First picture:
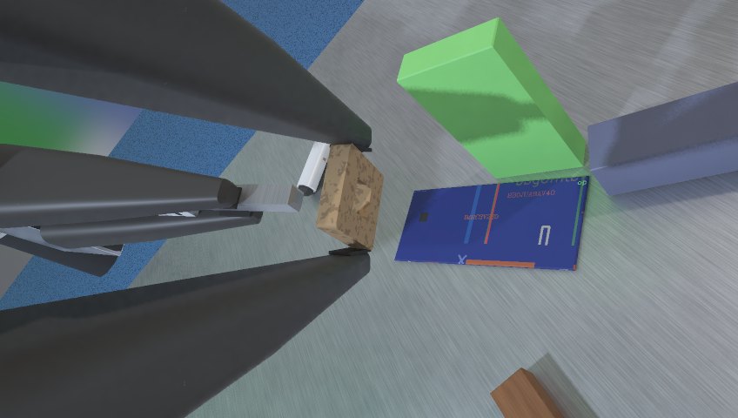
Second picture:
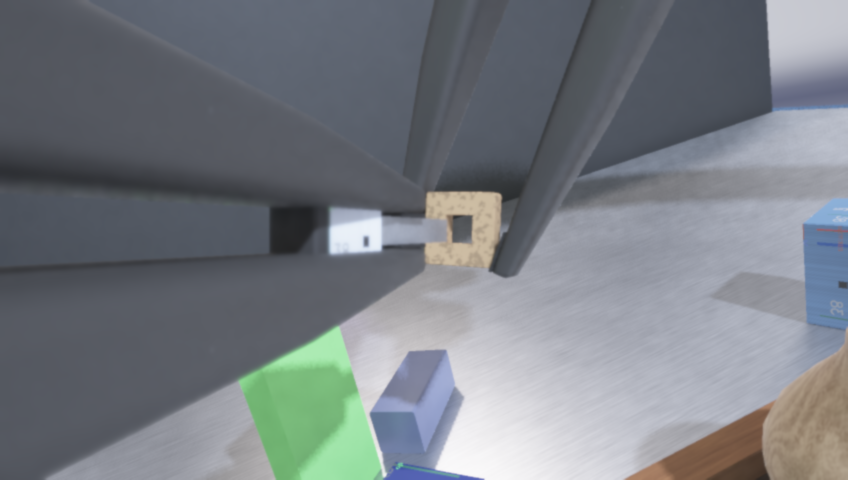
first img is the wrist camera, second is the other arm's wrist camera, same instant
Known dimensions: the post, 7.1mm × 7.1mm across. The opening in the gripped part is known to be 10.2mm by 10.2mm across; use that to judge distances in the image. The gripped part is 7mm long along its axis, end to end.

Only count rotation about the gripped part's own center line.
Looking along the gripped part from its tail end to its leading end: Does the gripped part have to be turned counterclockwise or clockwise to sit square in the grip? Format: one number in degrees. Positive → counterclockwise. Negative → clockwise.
20

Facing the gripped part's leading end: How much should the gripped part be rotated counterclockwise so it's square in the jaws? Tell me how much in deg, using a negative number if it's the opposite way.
-20

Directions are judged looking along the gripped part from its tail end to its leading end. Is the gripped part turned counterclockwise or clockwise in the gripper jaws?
clockwise
